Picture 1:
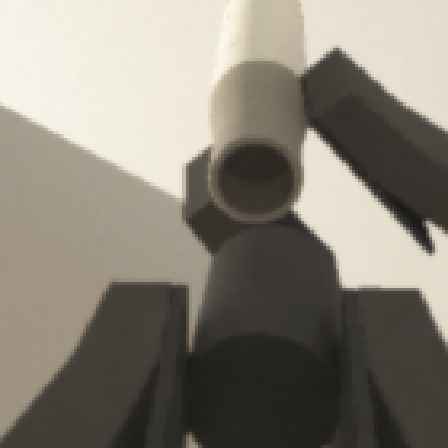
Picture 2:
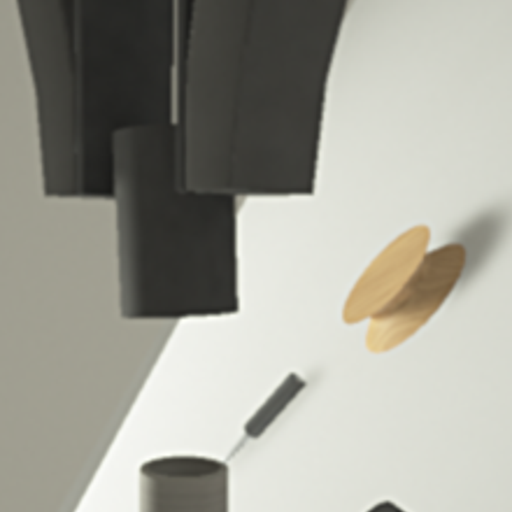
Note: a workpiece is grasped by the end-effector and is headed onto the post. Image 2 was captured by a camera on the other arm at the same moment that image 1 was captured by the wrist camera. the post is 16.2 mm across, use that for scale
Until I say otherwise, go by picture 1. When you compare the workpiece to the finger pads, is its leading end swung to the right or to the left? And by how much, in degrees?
Right, 3 degrees
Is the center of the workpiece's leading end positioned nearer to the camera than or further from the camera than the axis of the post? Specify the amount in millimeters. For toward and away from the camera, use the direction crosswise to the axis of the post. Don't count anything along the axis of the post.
Further, 4.6 mm
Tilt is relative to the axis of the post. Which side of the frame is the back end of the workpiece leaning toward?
Left
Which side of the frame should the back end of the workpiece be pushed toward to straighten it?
Right
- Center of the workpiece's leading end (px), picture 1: (273, 286)
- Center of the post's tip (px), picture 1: (256, 180)
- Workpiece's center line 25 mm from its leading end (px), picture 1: (262, 383)
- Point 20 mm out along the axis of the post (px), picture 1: (253, 233)
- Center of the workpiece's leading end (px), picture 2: (180, 314)
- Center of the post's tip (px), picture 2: (184, 466)
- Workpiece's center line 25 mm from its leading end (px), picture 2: (174, 161)
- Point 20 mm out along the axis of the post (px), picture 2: (184, 355)
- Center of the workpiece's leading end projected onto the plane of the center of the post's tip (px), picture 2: (180, 475)
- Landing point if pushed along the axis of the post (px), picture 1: (274, 205)
